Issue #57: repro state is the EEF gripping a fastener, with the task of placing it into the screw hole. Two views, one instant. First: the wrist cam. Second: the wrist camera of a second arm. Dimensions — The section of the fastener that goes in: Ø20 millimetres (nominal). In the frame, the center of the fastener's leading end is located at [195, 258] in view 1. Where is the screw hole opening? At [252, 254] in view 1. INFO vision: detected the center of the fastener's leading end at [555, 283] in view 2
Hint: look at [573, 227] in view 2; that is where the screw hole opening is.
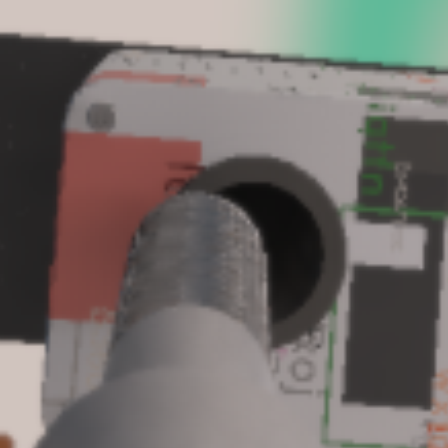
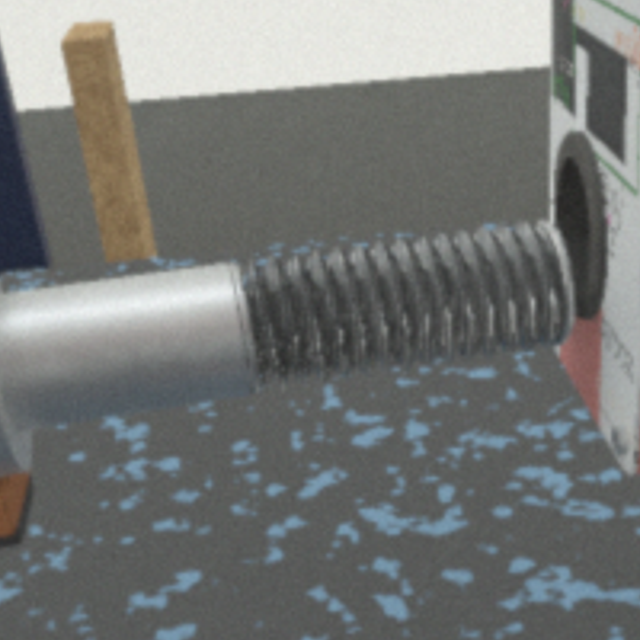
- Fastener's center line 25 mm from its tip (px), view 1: [191, 318]
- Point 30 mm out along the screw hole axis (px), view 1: [260, 302]
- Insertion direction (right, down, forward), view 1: [-0.03, 0.07, 1.00]
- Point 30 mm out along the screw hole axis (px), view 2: [377, 246]
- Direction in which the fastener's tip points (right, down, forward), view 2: [0.97, -0.18, 0.19]
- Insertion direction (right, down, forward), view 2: [0.99, -0.12, 0.11]
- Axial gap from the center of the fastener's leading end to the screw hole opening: 2.9 mm
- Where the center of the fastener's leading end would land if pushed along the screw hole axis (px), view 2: [573, 281]
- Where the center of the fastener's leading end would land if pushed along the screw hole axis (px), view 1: [195, 254]
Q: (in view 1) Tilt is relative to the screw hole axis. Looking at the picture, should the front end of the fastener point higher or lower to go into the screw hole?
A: lower
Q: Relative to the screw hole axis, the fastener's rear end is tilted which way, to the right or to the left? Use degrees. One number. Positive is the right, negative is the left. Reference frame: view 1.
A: -1
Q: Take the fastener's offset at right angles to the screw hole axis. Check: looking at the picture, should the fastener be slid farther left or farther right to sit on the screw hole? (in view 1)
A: Farther right
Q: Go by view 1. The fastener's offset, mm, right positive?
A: -8.4 mm
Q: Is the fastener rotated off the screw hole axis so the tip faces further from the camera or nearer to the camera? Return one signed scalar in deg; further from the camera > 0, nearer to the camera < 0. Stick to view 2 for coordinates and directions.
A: +5
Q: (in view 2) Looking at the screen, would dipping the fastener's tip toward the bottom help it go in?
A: Yes
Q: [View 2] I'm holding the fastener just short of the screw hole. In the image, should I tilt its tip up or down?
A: Down
